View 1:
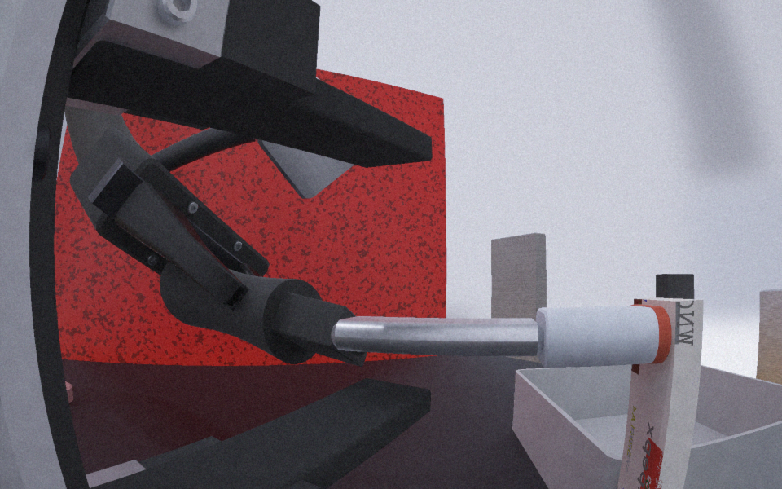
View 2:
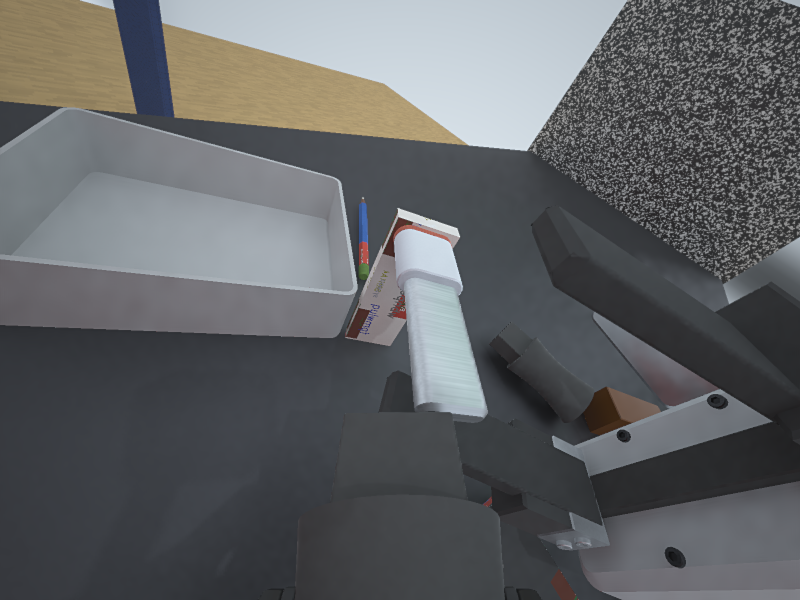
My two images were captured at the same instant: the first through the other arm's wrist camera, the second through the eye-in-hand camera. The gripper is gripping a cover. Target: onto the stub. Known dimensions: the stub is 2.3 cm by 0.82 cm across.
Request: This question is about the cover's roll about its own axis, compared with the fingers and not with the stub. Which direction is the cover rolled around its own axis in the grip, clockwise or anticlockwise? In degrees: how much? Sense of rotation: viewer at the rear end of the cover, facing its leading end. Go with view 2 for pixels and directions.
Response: 0°
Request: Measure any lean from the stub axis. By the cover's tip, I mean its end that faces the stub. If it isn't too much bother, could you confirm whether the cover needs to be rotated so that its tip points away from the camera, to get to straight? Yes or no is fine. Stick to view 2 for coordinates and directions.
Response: No
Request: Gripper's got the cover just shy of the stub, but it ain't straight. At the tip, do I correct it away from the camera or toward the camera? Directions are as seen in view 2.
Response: Toward
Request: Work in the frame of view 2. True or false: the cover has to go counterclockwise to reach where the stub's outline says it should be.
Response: False.
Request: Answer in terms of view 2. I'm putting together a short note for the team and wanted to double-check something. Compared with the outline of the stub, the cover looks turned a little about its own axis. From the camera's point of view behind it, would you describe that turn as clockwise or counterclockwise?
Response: Counterclockwise
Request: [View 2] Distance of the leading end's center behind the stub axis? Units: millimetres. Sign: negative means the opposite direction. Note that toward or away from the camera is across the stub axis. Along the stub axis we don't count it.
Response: -4
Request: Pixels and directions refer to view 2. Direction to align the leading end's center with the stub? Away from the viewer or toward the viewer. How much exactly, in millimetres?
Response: 4 mm away
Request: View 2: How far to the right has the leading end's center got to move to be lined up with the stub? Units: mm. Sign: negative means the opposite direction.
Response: 15
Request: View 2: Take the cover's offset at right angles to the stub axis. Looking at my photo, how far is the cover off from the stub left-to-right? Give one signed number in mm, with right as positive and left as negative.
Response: -15 mm
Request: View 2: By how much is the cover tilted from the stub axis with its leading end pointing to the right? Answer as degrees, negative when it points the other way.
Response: 1
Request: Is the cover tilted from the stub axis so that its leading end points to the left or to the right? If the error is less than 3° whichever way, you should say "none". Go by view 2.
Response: none
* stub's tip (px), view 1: [344, 331]
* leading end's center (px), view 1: [354, 339]
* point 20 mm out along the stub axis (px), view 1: [282, 327]
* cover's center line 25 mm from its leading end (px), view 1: [290, 321]
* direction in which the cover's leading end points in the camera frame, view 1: [0.92, 0.15, -0.37]
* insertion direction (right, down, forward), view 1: [0.97, -0.02, -0.25]
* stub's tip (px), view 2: [453, 417]
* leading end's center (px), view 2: [398, 426]
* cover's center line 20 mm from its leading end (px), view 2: [399, 513]
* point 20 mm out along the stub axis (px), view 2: [467, 502]
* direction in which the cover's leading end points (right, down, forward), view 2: [-0.01, -0.58, 0.82]
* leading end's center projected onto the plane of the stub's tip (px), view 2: [397, 417]
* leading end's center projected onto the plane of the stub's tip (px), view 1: [362, 339]
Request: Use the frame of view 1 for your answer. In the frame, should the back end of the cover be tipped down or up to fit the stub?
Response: down
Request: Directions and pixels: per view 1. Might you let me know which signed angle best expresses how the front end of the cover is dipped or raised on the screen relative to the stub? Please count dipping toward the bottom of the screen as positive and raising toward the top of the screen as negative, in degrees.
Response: +11°
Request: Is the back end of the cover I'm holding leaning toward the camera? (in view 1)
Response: No.
